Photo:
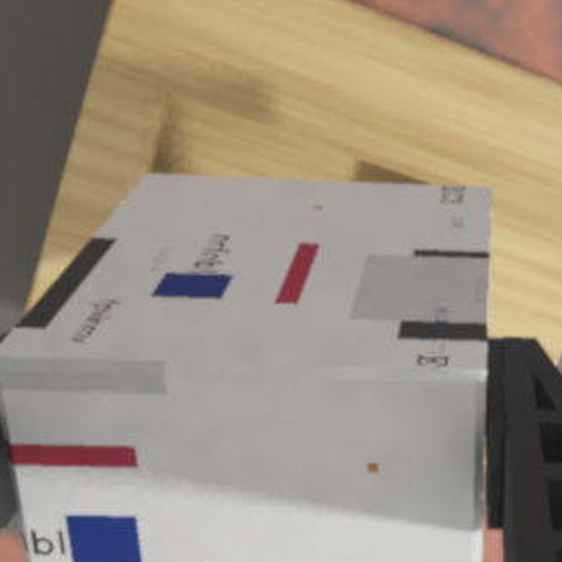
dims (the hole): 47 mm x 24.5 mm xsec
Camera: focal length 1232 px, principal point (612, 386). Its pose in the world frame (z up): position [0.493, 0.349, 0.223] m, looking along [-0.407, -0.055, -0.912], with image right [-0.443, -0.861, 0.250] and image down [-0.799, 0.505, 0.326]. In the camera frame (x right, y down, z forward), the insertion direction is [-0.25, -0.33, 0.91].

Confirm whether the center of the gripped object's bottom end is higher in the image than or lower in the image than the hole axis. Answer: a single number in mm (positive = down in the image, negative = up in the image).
+0.5
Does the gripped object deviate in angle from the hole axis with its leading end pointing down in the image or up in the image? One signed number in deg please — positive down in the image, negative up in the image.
-7
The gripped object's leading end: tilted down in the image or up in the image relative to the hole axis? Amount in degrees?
up, 7°
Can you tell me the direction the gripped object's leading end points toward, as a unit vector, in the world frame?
[0.04, -0.21, -0.98]
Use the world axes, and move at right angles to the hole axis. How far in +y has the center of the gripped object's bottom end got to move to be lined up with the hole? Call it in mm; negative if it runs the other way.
+2.7
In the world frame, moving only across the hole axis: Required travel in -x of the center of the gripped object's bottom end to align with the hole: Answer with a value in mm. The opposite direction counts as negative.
-2.0
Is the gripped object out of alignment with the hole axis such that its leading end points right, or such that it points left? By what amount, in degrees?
right, 10°
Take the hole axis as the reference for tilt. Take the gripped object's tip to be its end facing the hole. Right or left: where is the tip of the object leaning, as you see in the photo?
right
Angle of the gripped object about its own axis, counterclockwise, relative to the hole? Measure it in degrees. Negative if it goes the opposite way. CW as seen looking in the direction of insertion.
+19
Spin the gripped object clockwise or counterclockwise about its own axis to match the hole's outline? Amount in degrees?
clockwise, 19°
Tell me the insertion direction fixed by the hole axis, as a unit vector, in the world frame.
[0.00, 0.00, -1.00]
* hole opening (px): (298, 221)
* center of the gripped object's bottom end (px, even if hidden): (326, 259)
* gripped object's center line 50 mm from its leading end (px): (264, 432)
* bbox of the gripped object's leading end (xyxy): [157, 178, 484, 333]
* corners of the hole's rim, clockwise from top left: (168, 93), (464, 197), (414, 335), (123, 246)
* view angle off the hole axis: 12°
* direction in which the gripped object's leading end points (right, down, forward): [-0.08, -0.45, 0.89]
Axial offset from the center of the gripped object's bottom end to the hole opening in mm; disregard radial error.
Hard to tell from nearly end-on: probably 12 to 33 mm. A look from the side would help.
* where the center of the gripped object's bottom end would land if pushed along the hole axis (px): (320, 223)
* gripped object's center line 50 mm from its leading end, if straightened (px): (344, 370)
